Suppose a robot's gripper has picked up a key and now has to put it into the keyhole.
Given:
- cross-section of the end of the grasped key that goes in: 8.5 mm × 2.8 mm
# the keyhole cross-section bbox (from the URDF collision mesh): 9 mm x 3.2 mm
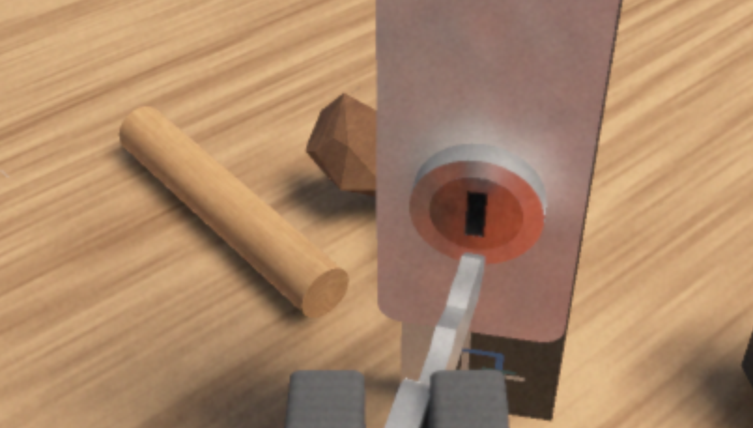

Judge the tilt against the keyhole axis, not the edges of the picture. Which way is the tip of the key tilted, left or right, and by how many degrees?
Right, 5 degrees
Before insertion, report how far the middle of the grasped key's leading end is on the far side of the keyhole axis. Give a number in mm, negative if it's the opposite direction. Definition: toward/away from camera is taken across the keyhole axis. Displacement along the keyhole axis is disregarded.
+0.4
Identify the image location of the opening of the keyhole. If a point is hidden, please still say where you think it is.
(475, 214)
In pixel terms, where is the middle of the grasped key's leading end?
(475, 260)
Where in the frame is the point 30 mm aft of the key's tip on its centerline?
(421, 421)
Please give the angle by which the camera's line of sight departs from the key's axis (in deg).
46 degrees
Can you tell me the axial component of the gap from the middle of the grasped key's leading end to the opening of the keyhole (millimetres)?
9.7 mm
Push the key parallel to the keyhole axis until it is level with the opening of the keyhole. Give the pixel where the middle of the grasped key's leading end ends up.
(483, 217)
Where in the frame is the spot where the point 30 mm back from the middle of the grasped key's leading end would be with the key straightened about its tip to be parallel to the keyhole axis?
(443, 423)
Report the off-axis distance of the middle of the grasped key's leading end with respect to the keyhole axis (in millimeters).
1.3 mm
